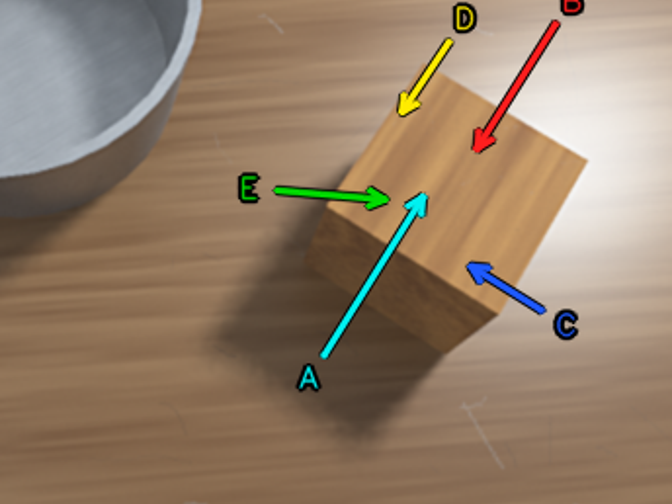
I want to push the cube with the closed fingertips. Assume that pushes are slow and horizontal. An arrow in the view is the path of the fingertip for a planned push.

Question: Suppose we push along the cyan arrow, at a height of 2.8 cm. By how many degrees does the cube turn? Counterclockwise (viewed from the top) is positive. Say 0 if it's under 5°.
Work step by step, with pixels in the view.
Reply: The push goes from (324, 355) to (422, 197).
In the view, it goes mostly up.
The center of mass is at (435, 215).
The push's line passes left of the center of mass.
Pushing up, left of the center of mass, turns it clockwise.
Answer: -27
